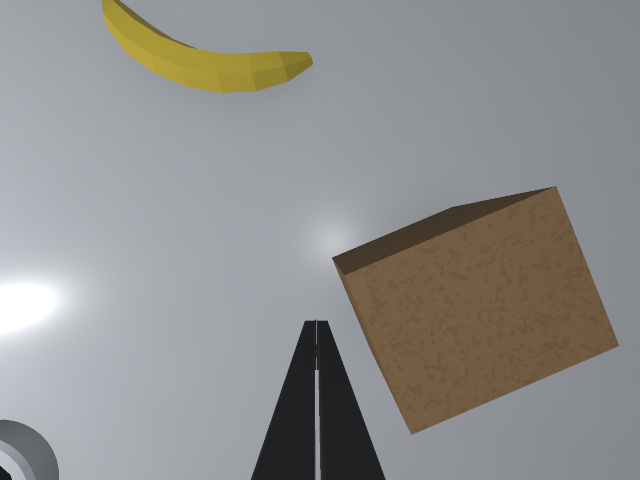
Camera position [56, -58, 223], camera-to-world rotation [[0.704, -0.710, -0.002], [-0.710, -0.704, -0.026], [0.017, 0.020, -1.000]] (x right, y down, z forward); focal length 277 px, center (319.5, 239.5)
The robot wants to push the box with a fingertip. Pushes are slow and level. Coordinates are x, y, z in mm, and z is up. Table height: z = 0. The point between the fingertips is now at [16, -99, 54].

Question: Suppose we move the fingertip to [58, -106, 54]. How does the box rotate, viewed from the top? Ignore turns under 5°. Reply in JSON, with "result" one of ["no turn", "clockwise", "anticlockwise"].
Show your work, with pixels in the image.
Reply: The push goes from [316, 327] to [372, 287].
In the image, it goes mostly right.
The center of mass is at [437, 290]. Projected to the push's height, it's at [441, 291].
The push's line passes above the center of mass.
Pushing right, above the center of mass, turns it clockwise.
Answer: {"result": "clockwise"}

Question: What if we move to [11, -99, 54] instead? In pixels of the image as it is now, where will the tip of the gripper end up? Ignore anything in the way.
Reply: [310, 334]

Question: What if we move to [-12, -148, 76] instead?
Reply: [343, 442]

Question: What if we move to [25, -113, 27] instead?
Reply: [339, 320]

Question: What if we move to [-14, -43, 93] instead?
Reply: [186, 319]

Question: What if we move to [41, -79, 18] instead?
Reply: [320, 268]

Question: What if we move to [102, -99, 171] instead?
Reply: [636, 216]

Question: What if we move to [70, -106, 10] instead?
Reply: [371, 265]
